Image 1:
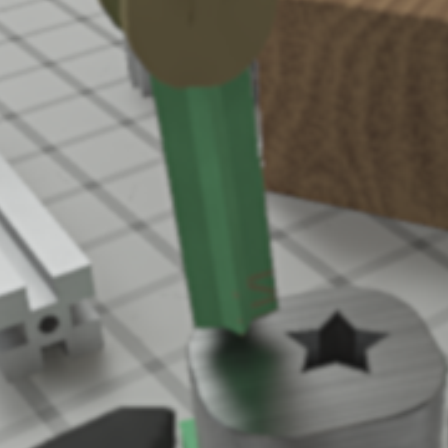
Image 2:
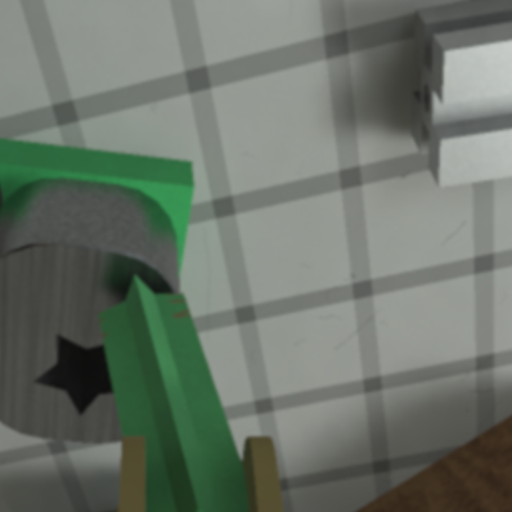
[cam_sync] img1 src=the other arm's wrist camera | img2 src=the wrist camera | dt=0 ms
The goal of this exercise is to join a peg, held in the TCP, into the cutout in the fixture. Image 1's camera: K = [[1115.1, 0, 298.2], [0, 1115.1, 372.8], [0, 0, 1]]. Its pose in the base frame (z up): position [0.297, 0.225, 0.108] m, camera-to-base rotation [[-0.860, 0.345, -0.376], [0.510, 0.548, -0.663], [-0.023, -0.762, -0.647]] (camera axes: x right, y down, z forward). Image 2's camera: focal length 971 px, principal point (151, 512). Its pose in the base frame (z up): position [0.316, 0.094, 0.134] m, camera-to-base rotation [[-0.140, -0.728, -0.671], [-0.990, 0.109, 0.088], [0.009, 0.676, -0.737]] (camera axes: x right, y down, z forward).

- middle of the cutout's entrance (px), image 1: (336, 344)
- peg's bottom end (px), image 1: (234, 317)
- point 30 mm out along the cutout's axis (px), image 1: (336, 165)
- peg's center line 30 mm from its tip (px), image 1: (206, 127)
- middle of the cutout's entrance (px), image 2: (84, 373)
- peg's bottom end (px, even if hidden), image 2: (142, 312)
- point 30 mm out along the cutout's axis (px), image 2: (75, 497)
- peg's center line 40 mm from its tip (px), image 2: (187, 479)
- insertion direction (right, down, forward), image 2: [-0.01, -0.68, 0.74]
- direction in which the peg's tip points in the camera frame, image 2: [-0.14, -0.65, 0.75]
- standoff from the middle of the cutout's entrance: 2.3 mm
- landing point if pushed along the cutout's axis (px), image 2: (142, 304)
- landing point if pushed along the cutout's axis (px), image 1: (235, 329)
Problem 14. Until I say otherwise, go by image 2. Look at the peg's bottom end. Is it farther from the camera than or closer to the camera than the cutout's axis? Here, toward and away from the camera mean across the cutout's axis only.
closer
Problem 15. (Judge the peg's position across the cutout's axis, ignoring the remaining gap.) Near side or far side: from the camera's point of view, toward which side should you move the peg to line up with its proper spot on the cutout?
Far side
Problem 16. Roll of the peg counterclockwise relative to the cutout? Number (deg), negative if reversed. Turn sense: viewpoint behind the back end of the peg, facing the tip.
-19
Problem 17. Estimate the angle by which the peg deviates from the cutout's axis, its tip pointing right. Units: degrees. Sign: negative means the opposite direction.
-7
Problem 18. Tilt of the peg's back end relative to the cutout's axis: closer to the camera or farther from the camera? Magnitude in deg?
closer, 2 deg
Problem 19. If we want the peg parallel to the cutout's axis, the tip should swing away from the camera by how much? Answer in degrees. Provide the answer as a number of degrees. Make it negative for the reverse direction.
-2
